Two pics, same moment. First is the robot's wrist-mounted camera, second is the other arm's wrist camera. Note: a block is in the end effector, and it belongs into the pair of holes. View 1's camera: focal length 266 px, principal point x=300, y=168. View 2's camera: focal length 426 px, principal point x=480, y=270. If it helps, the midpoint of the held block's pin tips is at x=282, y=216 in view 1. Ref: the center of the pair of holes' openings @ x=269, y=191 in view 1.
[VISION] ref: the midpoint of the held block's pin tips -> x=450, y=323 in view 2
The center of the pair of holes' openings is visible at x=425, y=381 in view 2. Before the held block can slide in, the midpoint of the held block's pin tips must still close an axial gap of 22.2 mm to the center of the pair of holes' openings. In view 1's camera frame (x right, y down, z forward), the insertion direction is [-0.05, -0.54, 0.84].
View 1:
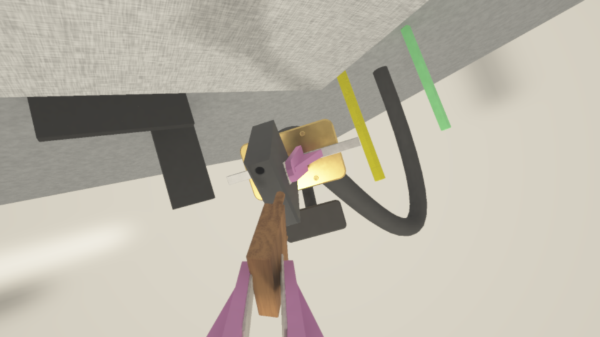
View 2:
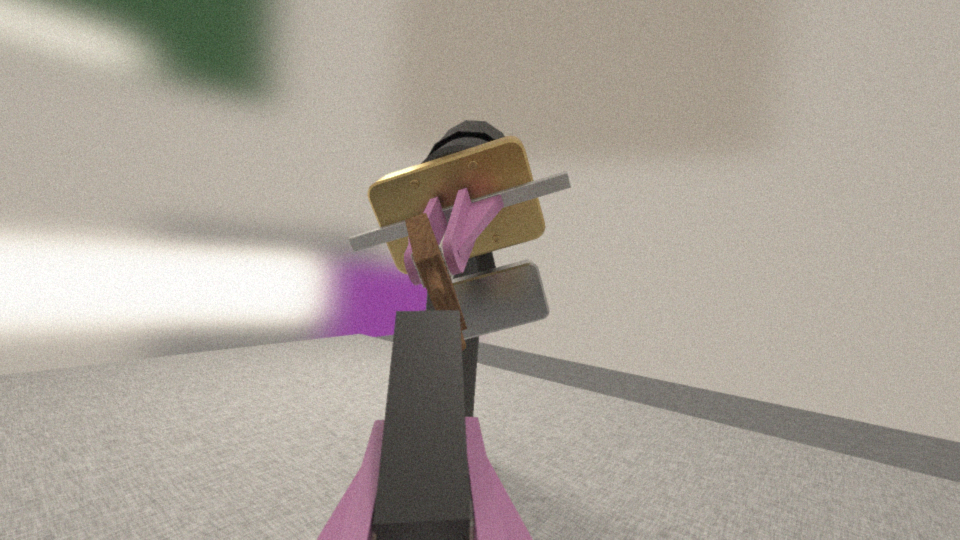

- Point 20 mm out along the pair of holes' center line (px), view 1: x=267, y=216
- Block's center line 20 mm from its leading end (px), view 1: x=273, y=250
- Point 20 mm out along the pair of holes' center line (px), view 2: x=427, y=329
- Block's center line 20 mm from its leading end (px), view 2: x=439, y=283
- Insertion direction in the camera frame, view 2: [0.07, 0.63, -0.77]
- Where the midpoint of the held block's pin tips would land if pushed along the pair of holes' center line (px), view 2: x=452, y=379
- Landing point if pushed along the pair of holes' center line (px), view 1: x=282, y=188
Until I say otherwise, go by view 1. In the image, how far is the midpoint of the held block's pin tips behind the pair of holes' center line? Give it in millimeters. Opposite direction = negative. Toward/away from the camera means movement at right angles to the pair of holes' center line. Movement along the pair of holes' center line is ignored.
-2
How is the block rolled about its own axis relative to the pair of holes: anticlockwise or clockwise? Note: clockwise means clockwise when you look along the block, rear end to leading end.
Clockwise
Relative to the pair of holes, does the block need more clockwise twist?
No.
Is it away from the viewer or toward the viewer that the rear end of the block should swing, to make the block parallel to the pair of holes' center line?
Toward
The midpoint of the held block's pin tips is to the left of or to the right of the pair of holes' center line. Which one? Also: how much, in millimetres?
7 mm right
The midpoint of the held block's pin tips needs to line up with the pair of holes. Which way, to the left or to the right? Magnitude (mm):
7 mm left
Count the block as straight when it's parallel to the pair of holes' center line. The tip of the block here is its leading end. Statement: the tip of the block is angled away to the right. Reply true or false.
true
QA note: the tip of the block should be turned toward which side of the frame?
Left
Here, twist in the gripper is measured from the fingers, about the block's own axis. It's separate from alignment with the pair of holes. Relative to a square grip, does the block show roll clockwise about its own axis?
No
